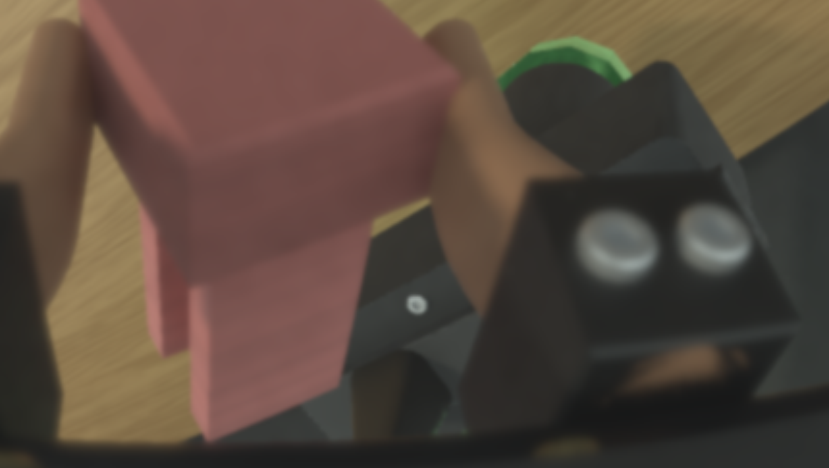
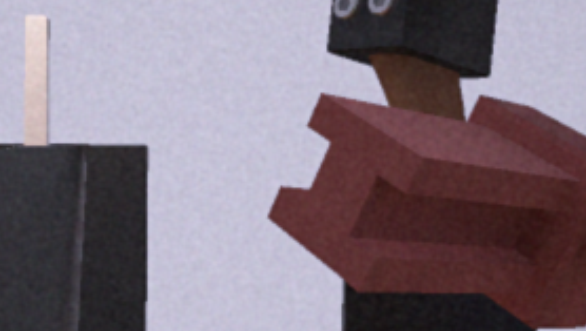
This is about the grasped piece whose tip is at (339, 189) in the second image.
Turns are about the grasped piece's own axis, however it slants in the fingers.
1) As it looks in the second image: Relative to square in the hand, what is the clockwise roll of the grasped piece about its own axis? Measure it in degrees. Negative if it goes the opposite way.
26
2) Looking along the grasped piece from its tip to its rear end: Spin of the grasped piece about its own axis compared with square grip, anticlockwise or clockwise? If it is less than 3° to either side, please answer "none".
Clockwise
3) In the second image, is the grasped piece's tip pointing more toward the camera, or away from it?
Toward
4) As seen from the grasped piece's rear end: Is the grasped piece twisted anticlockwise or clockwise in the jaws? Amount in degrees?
Anticlockwise, 26°
